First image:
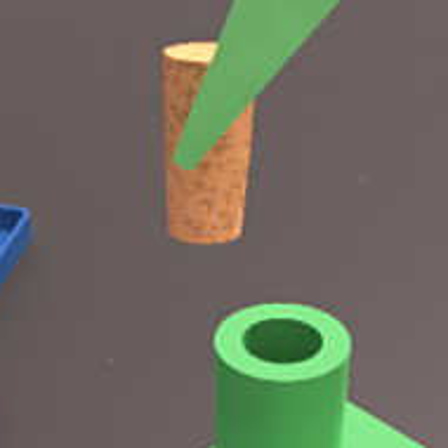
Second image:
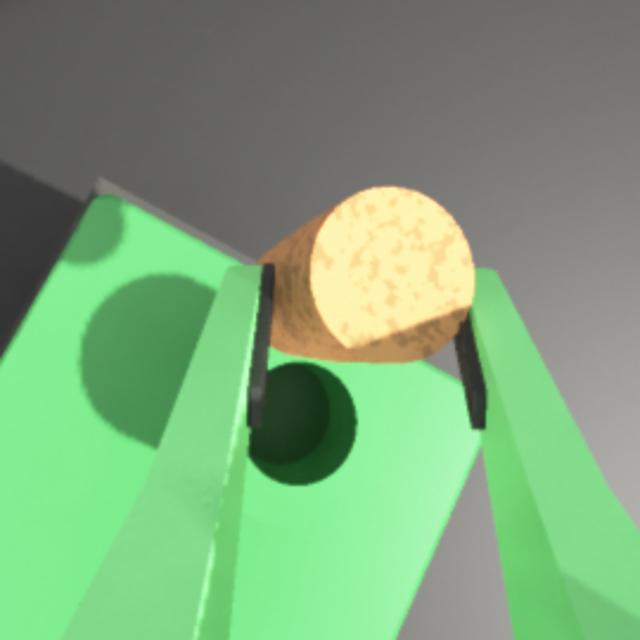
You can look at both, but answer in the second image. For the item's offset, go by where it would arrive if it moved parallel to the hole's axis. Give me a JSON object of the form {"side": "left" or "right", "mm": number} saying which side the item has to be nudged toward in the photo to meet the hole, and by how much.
{"side": "right", "mm": 2}
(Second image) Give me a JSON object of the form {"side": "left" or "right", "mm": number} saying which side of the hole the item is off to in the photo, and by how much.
{"side": "left", "mm": 2}
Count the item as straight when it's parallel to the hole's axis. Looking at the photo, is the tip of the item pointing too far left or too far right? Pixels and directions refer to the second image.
It's pointing too far left.
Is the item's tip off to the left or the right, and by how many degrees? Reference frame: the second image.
The left, 10°
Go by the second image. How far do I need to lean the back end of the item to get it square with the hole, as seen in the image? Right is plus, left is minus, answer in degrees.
-10°
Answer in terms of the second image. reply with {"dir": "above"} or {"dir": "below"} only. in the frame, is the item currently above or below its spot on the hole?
{"dir": "above"}
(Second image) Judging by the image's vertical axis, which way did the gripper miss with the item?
Up
